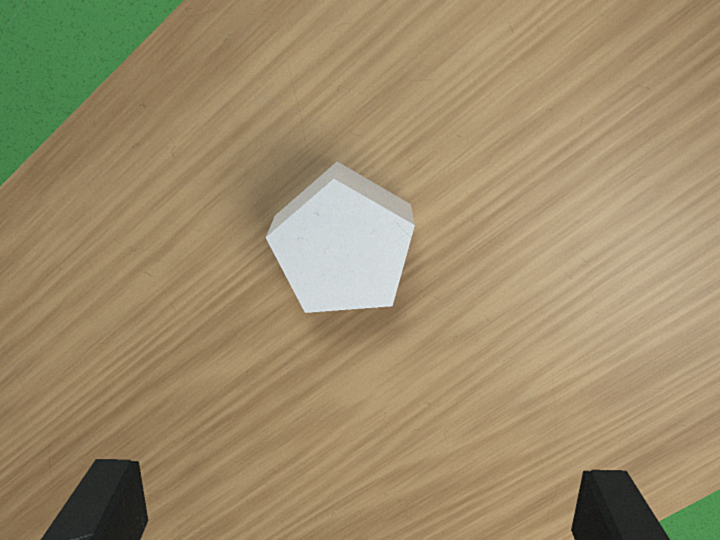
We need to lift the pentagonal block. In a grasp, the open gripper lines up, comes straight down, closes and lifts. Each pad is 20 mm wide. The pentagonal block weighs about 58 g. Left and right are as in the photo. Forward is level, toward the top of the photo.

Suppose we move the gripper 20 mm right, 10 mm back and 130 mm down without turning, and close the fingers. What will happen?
A finger catches its edge, and pushes it aside.
